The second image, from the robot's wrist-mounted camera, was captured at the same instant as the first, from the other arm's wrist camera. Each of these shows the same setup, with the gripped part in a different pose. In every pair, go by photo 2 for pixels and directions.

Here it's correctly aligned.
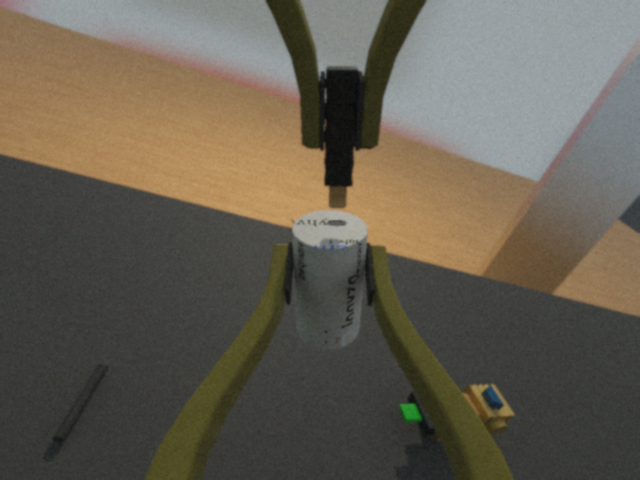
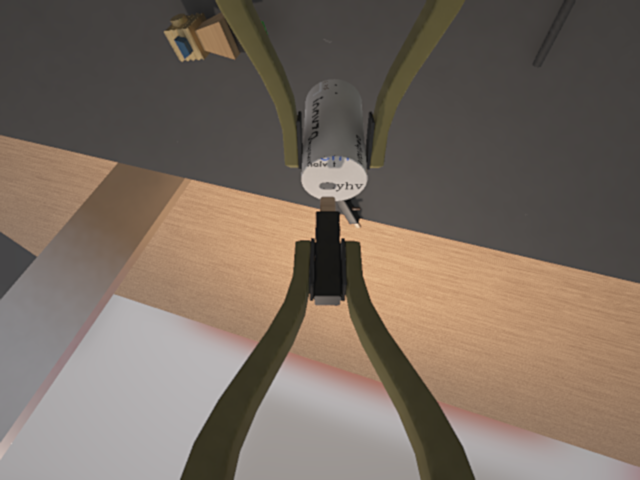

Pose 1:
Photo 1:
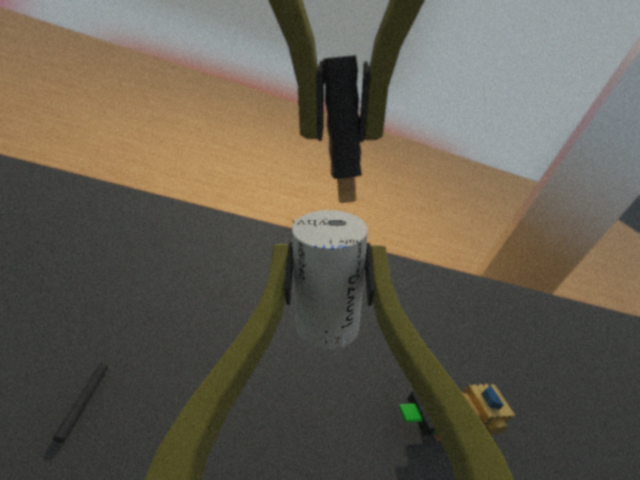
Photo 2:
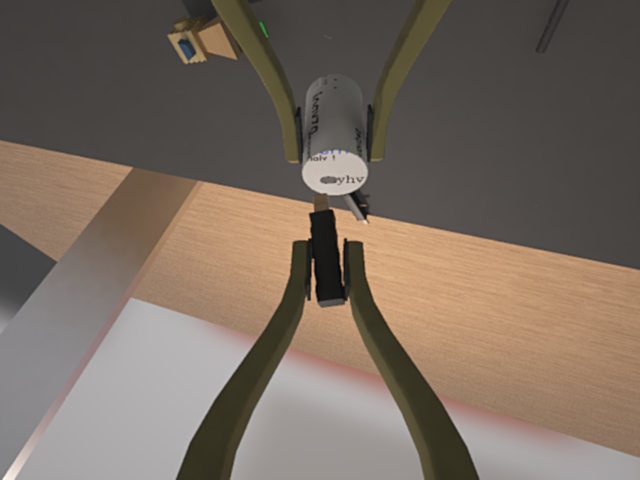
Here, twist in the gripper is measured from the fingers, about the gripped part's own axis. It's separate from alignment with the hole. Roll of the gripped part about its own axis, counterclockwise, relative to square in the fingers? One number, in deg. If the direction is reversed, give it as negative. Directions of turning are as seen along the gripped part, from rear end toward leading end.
11
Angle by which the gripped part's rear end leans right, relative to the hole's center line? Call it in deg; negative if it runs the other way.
6
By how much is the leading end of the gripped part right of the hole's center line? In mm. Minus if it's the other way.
-4
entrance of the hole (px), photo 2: [328, 180]
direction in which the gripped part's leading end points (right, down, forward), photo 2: [-0.09, -0.89, 0.44]

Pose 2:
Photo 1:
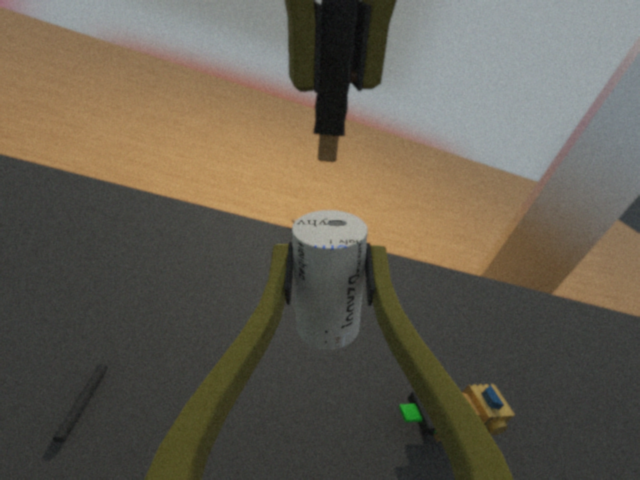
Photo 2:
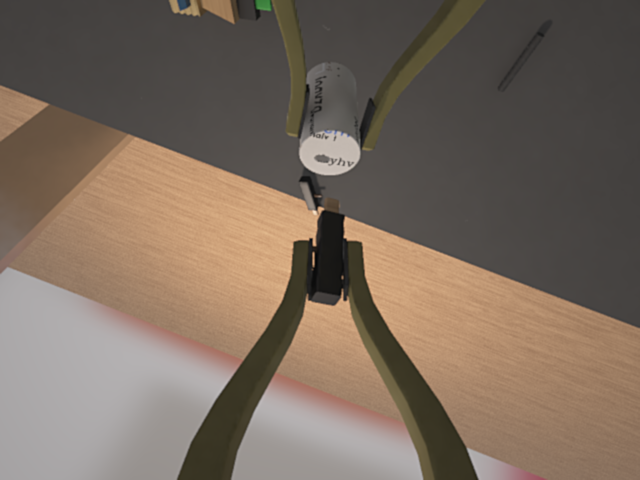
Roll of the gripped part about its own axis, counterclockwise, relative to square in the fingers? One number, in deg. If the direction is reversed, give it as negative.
-16
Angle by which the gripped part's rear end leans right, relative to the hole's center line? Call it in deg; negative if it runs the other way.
-3
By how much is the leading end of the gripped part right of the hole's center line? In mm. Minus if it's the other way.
5
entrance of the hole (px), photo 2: [322, 158]
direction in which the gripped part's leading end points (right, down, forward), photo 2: [0.07, -0.81, 0.58]

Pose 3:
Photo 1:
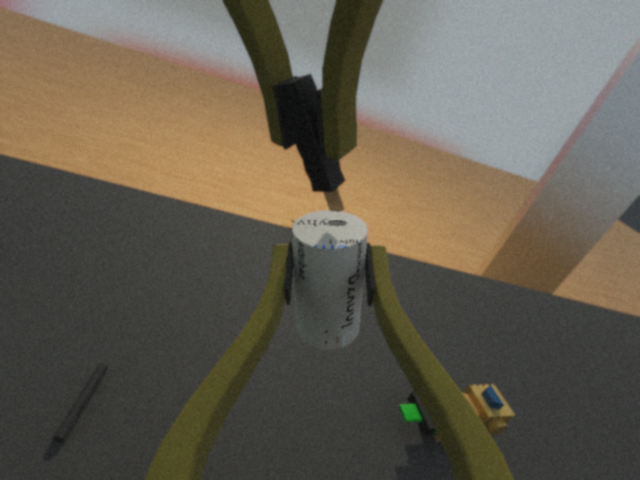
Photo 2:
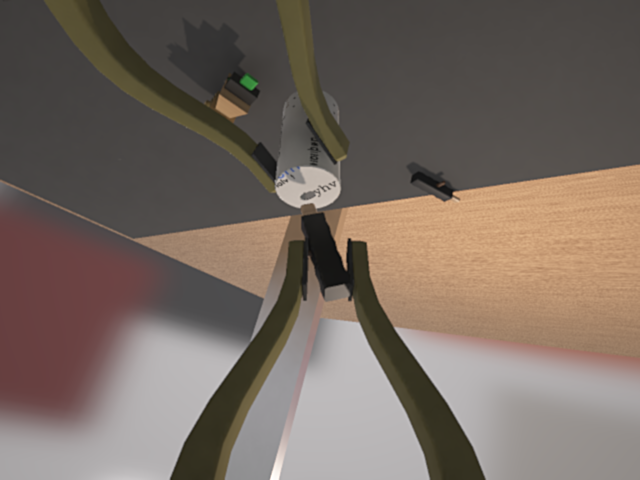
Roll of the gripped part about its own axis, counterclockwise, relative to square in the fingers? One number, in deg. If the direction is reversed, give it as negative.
-1
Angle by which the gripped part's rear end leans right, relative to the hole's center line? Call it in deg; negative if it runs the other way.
15
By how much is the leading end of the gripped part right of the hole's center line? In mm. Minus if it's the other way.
0
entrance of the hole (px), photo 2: [307, 196]
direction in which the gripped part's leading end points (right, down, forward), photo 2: [-0.25, -0.71, 0.66]

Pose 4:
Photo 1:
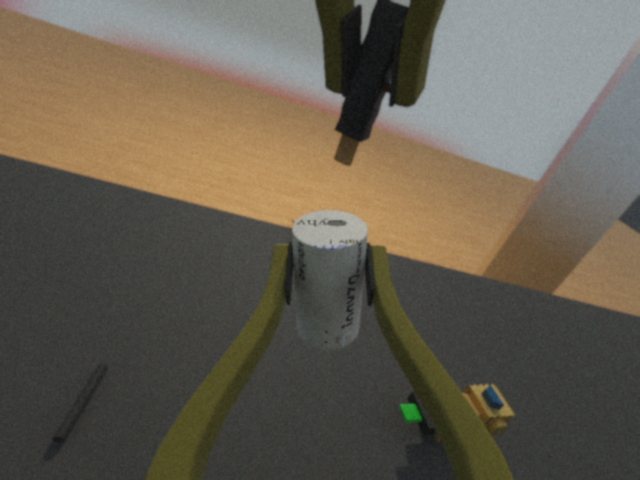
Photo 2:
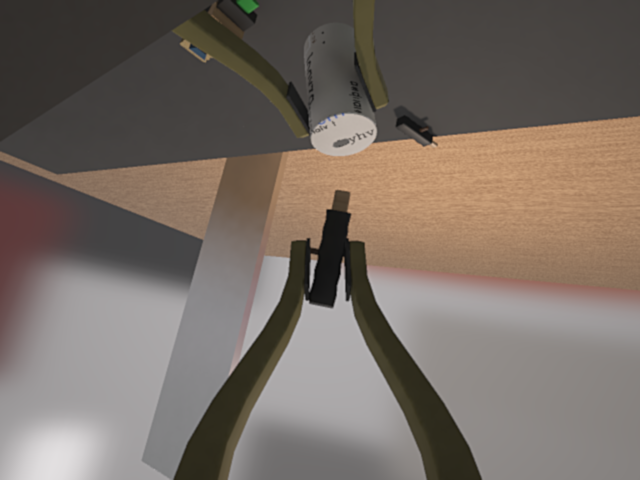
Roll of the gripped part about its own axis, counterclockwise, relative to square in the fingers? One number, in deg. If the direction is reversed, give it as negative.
0
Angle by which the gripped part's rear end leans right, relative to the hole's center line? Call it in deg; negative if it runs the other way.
-16
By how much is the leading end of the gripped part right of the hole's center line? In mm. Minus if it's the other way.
-2
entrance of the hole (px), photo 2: [341, 143]
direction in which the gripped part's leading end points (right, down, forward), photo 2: [0.19, -0.94, 0.27]
